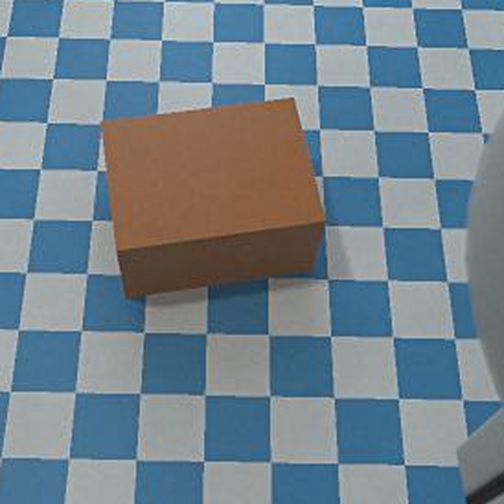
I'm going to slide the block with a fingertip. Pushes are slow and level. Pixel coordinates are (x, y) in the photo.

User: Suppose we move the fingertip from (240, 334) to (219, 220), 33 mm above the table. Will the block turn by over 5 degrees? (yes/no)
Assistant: no
